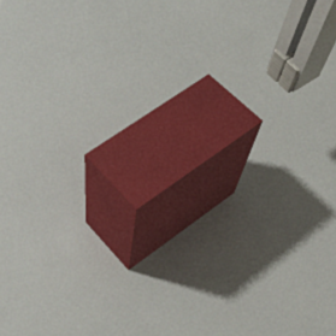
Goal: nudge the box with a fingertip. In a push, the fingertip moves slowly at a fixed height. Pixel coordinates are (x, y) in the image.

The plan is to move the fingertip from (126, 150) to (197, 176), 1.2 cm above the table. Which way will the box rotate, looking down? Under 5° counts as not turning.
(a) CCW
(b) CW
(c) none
b
